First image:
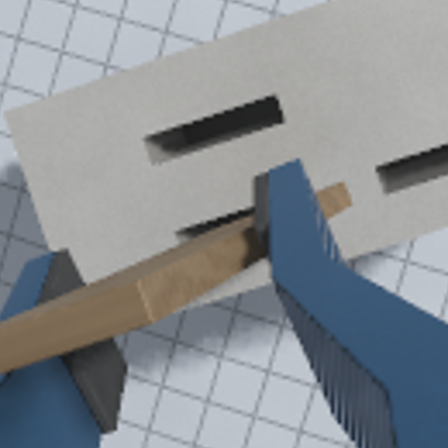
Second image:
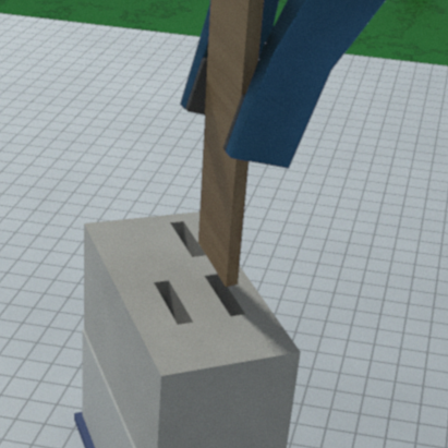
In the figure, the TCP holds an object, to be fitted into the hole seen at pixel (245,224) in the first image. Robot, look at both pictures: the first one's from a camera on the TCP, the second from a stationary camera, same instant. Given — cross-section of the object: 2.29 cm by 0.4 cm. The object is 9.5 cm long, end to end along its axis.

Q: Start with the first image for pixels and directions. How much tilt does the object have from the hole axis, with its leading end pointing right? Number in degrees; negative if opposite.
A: 9
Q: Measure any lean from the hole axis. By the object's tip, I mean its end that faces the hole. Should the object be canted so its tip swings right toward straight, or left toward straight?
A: Left
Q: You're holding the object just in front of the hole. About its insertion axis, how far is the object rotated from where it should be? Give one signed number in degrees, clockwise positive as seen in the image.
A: -3°
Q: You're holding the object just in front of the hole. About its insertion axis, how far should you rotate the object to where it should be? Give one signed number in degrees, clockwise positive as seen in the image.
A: +3°
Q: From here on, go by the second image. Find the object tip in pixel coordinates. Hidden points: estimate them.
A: (217, 263)
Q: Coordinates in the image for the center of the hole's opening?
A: (224, 294)
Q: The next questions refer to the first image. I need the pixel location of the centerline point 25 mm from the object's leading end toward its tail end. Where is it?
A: (242, 237)
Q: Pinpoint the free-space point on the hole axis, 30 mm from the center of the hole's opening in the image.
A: (221, 255)
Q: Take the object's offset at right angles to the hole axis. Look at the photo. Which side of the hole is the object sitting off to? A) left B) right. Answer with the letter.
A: B
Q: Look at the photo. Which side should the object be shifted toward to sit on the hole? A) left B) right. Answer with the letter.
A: A
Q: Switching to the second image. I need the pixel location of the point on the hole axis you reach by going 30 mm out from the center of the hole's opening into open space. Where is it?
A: (232, 209)
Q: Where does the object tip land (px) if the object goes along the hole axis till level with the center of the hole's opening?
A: (215, 281)
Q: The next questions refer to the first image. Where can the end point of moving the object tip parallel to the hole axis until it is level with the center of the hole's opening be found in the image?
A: (287, 210)
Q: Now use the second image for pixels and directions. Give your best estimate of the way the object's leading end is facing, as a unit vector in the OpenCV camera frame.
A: [-0.11, 0.75, 0.65]
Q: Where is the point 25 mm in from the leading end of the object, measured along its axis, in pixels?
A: (222, 199)
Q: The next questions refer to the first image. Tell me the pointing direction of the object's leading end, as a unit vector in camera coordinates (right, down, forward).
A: [0.24, -0.03, 0.97]
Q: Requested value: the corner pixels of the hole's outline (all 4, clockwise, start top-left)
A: (174, 231), (307, 188), (317, 217), (183, 259)
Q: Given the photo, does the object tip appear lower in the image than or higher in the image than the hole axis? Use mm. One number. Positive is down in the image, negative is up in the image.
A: -2.4
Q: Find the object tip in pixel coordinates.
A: (284, 216)
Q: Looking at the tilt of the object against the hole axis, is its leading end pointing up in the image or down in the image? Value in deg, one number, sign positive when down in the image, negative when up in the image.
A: 1
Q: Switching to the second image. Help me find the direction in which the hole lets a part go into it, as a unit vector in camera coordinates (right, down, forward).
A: [-0.12, 0.85, 0.52]
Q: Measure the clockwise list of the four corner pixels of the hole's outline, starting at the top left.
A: (204, 275), (218, 273), (245, 314), (230, 316)
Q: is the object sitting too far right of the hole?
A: no
